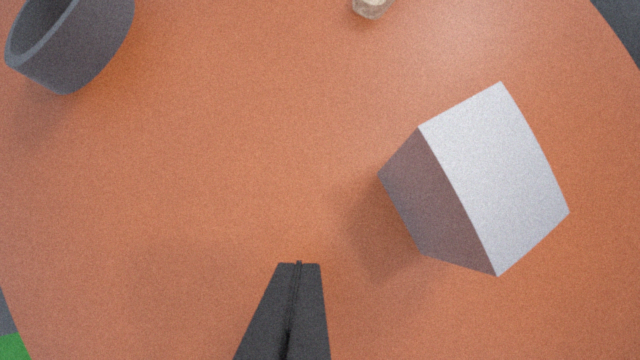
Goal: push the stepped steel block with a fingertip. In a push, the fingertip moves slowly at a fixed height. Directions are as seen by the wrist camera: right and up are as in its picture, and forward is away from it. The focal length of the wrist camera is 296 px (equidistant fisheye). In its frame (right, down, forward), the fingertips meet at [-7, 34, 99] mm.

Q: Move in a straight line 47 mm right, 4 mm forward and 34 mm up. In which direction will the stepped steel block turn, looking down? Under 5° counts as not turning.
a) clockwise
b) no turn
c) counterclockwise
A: a

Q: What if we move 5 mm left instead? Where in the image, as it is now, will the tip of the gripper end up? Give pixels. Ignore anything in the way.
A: [284, 277]

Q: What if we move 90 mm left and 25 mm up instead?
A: [91, 200]
